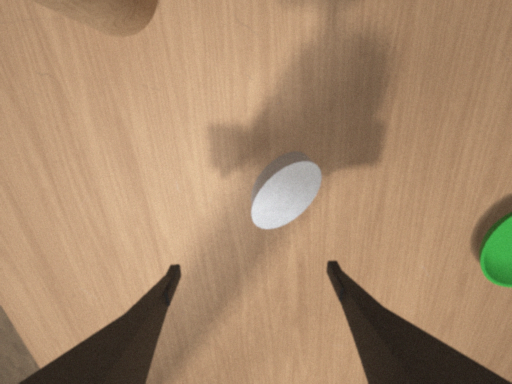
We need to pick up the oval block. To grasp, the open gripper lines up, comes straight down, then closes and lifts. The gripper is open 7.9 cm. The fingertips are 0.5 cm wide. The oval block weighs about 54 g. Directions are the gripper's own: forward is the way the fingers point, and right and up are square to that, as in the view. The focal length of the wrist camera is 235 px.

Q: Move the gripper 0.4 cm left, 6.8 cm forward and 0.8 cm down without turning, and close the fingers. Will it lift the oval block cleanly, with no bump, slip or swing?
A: No

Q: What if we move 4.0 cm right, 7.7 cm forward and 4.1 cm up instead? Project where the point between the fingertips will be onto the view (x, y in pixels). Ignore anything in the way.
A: (303, 158)

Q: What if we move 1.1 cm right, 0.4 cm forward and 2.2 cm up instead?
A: (273, 229)

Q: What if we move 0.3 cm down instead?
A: (254, 272)

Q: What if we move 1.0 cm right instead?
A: (272, 267)

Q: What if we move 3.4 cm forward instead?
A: (253, 234)

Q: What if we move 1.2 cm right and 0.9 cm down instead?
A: (275, 280)

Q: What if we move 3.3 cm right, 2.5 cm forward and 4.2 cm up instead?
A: (308, 178)

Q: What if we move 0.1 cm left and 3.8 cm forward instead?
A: (251, 231)
